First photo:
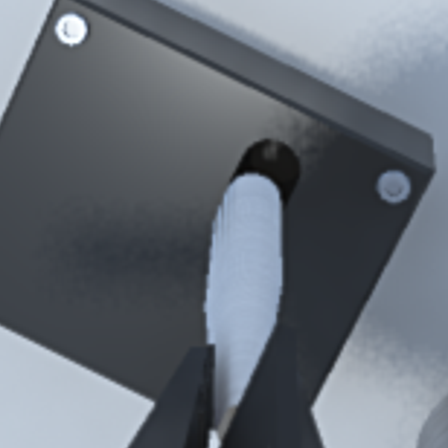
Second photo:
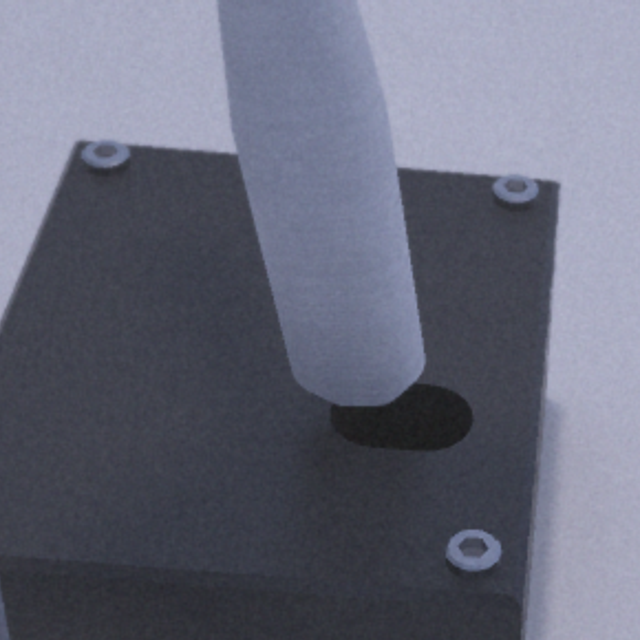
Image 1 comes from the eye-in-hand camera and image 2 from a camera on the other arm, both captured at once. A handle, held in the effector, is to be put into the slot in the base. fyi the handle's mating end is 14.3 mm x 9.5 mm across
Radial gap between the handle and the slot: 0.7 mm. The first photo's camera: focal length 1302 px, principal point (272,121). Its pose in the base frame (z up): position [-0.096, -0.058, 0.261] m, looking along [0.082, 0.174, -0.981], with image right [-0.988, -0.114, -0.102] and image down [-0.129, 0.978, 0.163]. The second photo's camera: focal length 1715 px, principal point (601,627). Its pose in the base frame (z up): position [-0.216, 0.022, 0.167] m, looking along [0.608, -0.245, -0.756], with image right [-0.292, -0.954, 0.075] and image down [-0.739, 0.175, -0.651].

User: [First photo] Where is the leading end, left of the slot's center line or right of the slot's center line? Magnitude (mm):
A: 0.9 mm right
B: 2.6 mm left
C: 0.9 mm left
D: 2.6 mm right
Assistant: B

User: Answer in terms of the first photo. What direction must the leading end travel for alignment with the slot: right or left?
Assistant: Right

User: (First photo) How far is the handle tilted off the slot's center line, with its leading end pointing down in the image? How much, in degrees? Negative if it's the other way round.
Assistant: -8

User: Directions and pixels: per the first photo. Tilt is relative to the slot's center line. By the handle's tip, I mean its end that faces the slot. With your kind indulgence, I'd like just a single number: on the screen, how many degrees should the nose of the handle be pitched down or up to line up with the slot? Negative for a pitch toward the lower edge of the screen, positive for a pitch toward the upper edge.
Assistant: -8°

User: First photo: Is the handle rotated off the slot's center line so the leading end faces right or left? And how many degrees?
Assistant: Left, 6°

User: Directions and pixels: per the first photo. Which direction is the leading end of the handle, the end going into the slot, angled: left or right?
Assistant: left

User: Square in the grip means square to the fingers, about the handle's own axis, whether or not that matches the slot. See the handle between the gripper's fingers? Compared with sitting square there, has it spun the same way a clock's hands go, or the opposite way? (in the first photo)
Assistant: It has spun the same way as a clock's hands, by 23°.

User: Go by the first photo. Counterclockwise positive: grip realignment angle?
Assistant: +23°

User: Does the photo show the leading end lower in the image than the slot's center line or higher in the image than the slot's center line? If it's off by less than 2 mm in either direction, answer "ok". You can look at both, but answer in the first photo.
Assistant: Lower

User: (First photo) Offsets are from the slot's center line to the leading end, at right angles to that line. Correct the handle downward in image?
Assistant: No
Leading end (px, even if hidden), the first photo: (247,204)
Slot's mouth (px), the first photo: (263,181)
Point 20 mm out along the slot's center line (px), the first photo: (250,207)
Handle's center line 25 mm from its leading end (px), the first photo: (245,261)
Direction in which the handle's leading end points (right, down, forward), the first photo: [0.00, -0.30, 0.95]
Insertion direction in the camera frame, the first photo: [0.10, -0.16, 0.98]
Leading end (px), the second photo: (363,385)
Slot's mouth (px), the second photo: (401,415)
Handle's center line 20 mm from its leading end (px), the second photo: (337,254)
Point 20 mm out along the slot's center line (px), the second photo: (399,268)
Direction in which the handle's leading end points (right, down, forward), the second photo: [0.01, 0.53, 0.85]
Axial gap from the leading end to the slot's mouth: 3.1 mm
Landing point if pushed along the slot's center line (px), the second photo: (364,407)
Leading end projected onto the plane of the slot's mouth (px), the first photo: (249,200)

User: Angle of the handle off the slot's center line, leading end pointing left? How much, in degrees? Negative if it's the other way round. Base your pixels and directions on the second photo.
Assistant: -6
